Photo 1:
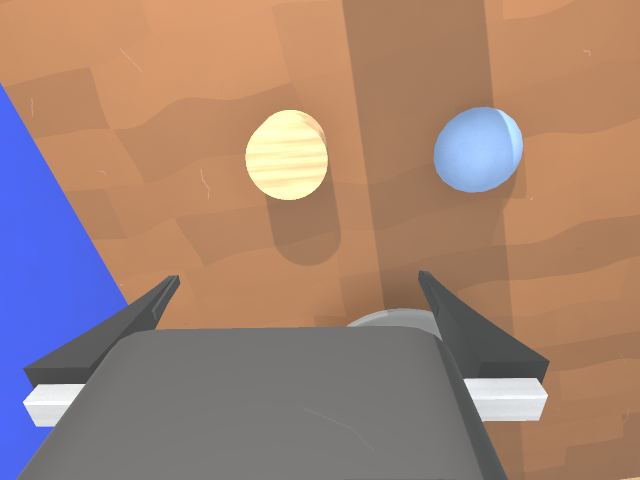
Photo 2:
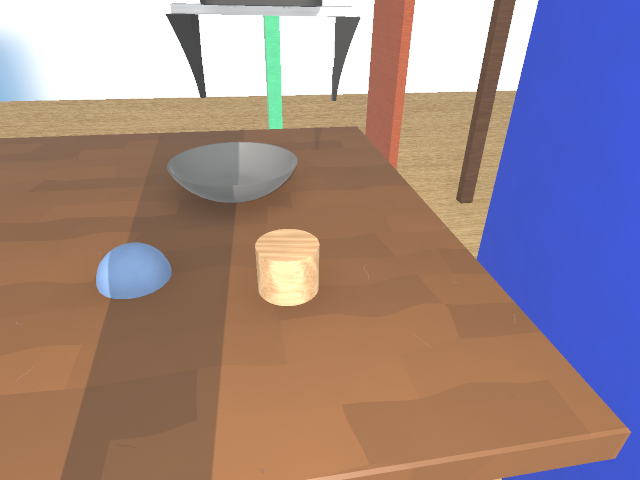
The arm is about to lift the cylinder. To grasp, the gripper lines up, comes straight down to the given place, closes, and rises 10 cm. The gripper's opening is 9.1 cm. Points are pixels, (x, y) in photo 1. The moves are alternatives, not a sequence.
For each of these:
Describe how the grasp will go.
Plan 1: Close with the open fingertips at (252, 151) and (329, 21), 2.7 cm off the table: A finger hits the cylinder on the way in.
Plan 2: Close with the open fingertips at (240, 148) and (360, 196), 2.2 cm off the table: It's held firmly, and lifts cleanly.
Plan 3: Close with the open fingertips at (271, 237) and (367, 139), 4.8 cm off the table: The fingers miss it, and close on air.
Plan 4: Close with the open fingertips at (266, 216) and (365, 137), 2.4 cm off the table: It slips out as the fingers close.
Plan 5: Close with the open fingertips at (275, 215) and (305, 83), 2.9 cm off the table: It's held firmly, and lifts cleanly.
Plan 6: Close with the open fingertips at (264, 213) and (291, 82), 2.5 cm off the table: It's held firmly, and lifts cleanly.
